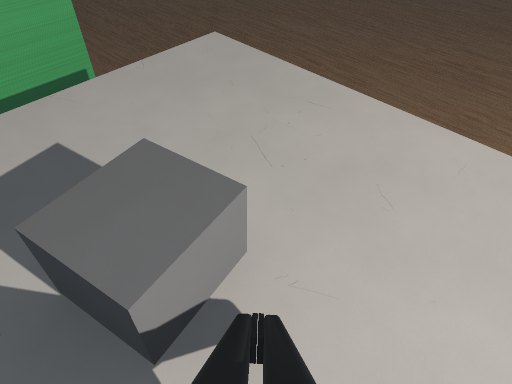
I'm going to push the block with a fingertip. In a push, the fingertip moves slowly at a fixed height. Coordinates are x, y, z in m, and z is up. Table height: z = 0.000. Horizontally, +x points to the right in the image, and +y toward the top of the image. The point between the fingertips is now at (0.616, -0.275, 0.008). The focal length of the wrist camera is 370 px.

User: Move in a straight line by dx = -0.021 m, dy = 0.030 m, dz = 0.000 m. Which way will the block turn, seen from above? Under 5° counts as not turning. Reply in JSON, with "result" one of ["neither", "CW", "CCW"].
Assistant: {"result": "CCW"}

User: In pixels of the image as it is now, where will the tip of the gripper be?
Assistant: (209, 258)

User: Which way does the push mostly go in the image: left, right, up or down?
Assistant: up

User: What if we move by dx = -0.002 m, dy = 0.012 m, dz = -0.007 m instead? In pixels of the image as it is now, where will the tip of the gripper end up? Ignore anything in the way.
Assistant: (253, 305)

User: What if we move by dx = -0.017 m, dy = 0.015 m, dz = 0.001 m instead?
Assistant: (214, 287)

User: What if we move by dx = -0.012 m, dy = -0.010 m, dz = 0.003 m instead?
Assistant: (223, 348)

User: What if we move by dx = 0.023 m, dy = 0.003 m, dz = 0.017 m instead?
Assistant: (324, 294)

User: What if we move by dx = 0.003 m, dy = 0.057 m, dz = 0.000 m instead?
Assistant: (264, 212)
